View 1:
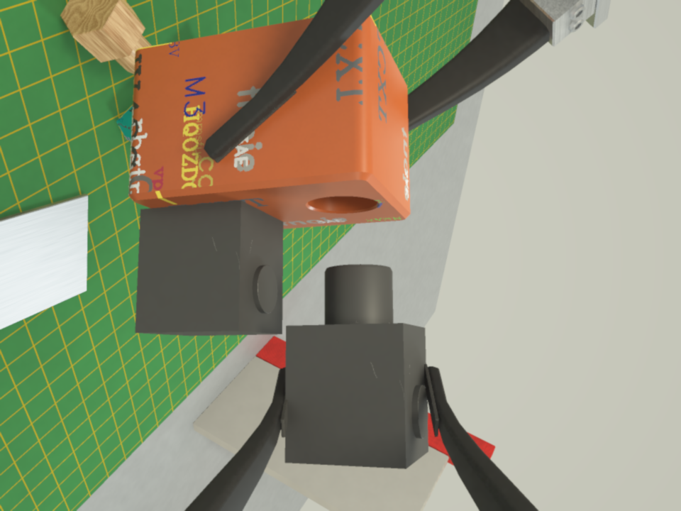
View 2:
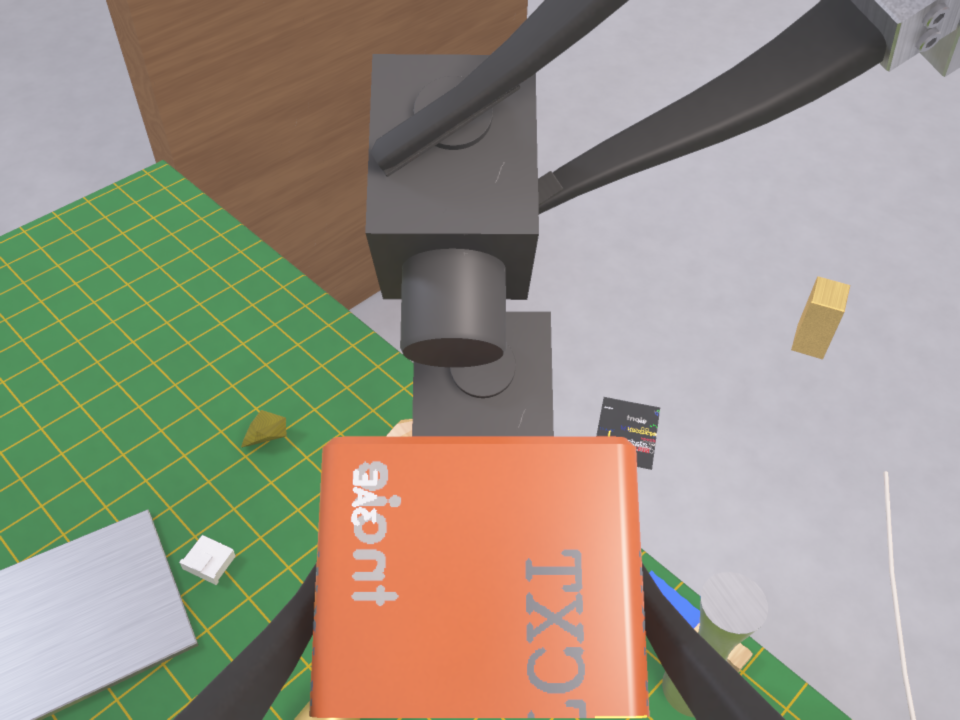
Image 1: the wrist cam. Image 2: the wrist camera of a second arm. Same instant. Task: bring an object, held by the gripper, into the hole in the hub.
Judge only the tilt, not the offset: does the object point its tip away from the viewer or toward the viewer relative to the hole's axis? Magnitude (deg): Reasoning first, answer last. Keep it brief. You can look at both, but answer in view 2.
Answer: Tip at (453, 353)
30 mm back along its center line: (454, 200)
If it were straight, that would be at (454, 200)
The difference has a component of 0.0 px toward the viewer
At about 2.44 px/mm, that's 0.0 / 2.44 = 0.0 mm
Its rear end leans asin(0.0 / 30) = 0° that way
=> 0°

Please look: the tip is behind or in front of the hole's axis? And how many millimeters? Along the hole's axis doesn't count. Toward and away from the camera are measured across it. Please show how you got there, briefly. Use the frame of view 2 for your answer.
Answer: View 2: tip at (453, 353), hole at (483, 451)
View 1: tip at (358, 268), hole at (342, 205)
Let g be the gap along the axis, d the offset away from view 2's camera, and s the offset to the right in view 2
s ≈ -5.4 mm
In view 2 it looks 17.3 mm out along the axis: 0.98 g - 0.19 d = 17.3
In view 1 it looks 4.3 mm across the axis (right is positive): -0.95 d - 0.31 s = 4.3
Solving: g = 17.1 mm, d = -2.8 mm
=> in front, 2.8 mm
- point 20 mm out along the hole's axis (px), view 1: (343, 277)
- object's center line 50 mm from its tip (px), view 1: (360, 454)
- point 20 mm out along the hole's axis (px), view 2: (483, 342)
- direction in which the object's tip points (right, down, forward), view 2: [0.00, 0.96, -0.28]
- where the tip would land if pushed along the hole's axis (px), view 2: (452, 448)
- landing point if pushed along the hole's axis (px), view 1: (357, 208)

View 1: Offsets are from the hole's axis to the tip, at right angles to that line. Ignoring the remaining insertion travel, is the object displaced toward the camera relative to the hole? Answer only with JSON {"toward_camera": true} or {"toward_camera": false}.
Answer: {"toward_camera": false}
